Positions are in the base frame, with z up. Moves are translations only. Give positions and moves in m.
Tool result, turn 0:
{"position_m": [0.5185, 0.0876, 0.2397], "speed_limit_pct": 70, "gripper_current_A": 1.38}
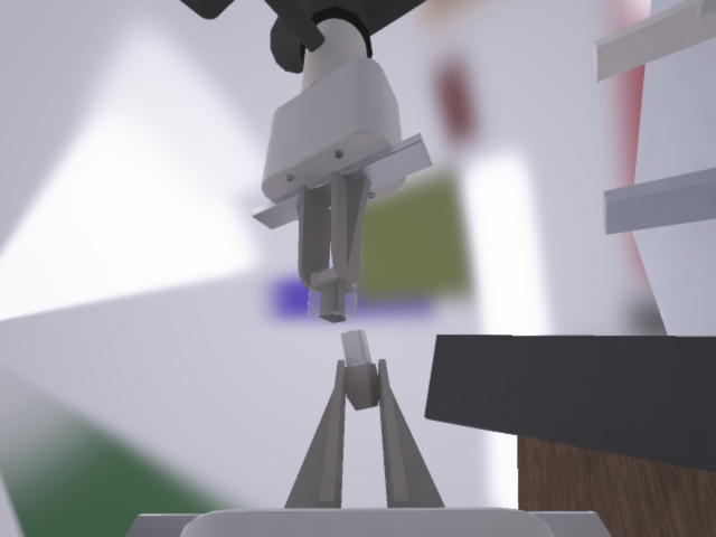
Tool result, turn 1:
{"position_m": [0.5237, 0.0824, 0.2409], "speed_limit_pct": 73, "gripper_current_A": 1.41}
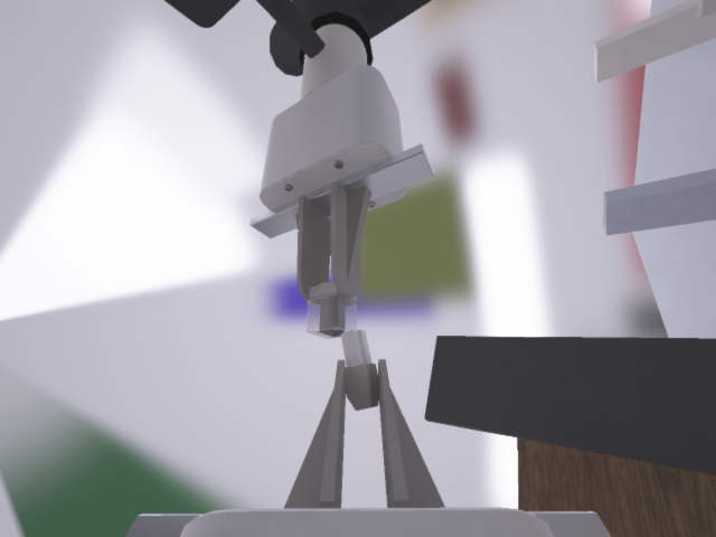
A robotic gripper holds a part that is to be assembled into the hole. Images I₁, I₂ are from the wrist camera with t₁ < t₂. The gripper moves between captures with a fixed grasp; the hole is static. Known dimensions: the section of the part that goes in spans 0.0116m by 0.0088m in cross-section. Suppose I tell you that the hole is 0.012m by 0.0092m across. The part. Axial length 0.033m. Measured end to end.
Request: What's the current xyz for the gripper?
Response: [0.5237, 0.0824, 0.2409]
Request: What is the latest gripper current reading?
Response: 1.41 A
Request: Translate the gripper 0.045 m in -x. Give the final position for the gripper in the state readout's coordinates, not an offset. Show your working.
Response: Now at [0.5237, 0.0824, 0.2409]
Move by [-0.0450, 0.0000, 0.0000]
x: 0.5237 - 0.0450 = 0.4787
y: 0.0824 + 0.0000 = 0.0824
z: 0.2409 + 0.0000 = 0.2409
Answer: [0.4787, 0.0824, 0.2409]
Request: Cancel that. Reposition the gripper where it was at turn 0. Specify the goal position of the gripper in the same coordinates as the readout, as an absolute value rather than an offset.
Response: [0.5185, 0.0876, 0.2397]
